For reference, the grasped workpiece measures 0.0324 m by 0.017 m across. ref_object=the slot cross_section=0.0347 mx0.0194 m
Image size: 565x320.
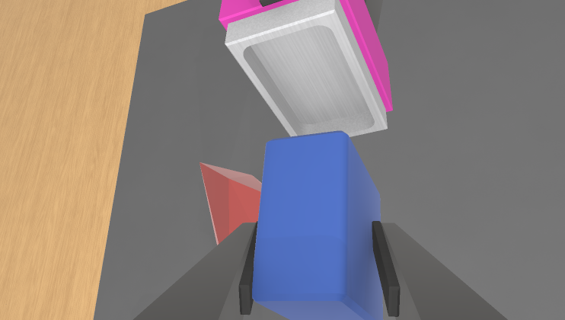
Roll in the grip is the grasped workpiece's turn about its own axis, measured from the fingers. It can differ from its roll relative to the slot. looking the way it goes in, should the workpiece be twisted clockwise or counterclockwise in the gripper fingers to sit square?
clockwise
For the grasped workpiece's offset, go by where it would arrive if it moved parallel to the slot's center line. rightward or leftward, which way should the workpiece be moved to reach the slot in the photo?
leftward
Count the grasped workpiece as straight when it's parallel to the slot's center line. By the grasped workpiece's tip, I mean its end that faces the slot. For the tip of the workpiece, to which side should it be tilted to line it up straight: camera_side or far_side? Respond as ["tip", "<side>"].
["tip", "far_side"]
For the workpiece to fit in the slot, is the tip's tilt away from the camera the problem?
No
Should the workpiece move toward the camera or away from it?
toward
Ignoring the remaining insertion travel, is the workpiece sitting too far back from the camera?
Yes.
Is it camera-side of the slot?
No.
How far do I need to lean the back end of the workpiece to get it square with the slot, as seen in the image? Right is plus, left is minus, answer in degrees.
2°
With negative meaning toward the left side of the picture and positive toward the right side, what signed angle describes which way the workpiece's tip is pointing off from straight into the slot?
+2°
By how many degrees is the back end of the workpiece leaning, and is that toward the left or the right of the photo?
2°, toward the left.
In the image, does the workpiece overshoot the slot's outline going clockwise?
Yes.
